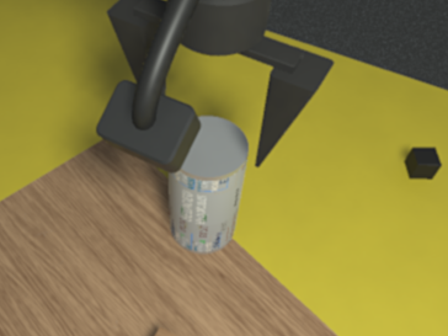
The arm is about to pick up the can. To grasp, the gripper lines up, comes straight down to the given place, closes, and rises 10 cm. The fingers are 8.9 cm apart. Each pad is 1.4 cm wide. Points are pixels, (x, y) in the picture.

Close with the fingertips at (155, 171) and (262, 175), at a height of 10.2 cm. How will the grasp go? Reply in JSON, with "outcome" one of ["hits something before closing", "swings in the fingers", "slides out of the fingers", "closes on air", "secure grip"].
{"outcome": "secure grip"}
